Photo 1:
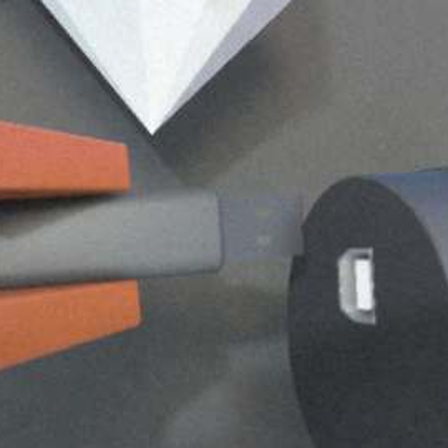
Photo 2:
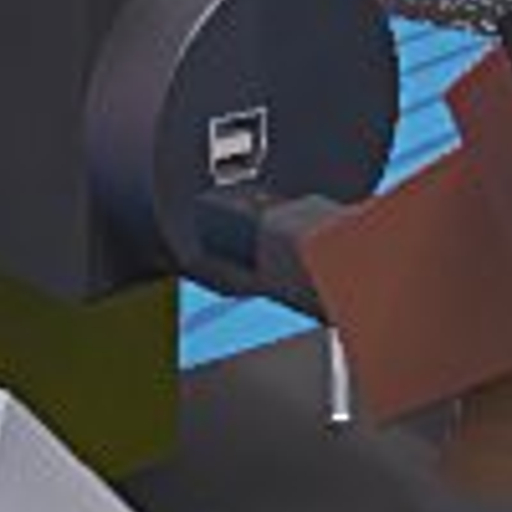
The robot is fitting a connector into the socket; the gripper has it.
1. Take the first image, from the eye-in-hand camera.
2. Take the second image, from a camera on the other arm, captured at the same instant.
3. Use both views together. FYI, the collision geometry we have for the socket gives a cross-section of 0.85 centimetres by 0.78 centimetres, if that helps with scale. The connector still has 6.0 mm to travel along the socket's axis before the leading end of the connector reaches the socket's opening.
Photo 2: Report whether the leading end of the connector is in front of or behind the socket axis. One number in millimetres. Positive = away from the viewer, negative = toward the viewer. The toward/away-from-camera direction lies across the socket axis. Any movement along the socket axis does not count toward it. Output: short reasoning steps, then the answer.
Photo 2: tip at x=219, y=217, socket at x=237, y=147
Photo 1: tip at x=291, y=224, socket at x=355, y=285
Let g be the gap along the axis, d the offset away from photo 2's camera, and s the offset downward in photo 2
s ≈ 8.9 mm
In photo 2 it looks 0.7 mm out along the axis: 0.72 g + 0.69 d - 0.02 s = 0.7
In photo 1 it looks -8.9 mm across the axis (down is positive): 0.86 d - 0.51 s = -8.9
Solving: g = 6.1 mm, d = -5.1 mm
So: -5.1

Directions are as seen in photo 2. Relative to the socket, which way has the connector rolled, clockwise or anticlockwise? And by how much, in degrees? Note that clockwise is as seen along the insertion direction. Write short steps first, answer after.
Across its tip, its midline runs from x=218, y=244 to x=219, y=188
Matched to the socket, that would run from x=218, y=244 to x=220, y=188
So it's rolled about 0°
So: 0°
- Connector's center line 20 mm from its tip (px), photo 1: x=149, y=235
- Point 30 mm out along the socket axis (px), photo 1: x=136, y=306
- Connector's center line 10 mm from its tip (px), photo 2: x=275, y=240
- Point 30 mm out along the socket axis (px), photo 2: x=416, y=212
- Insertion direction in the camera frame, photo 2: [-0.70, -0.33, 0.63]
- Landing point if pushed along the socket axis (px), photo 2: x=186, y=203
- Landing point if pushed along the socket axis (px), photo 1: x=331, y=222
